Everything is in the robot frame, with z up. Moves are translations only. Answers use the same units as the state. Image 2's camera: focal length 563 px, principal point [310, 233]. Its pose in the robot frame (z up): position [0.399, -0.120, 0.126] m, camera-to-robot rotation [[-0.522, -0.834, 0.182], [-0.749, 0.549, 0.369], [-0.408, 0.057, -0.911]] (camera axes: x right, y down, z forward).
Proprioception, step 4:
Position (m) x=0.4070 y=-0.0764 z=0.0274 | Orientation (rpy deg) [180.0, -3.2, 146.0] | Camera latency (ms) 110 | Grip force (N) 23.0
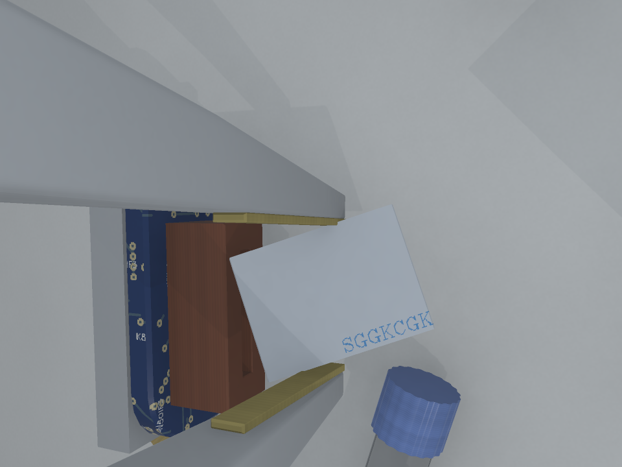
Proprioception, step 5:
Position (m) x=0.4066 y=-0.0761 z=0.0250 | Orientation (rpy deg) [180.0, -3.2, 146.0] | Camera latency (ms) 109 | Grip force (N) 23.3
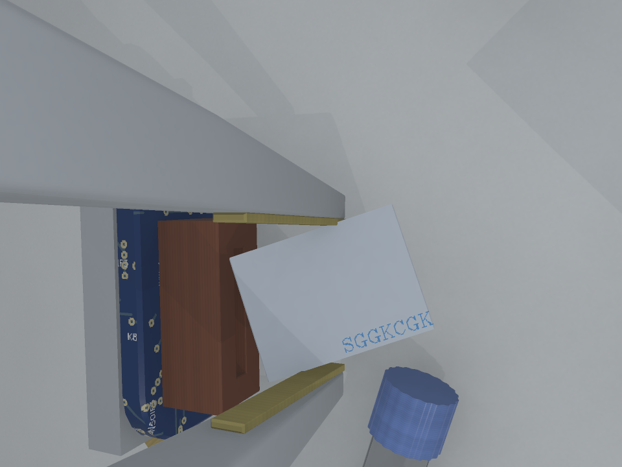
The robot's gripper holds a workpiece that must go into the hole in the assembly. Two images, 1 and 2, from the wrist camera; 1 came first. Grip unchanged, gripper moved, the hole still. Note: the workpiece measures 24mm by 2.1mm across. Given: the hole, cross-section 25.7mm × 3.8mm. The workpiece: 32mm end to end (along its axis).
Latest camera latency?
109 ms
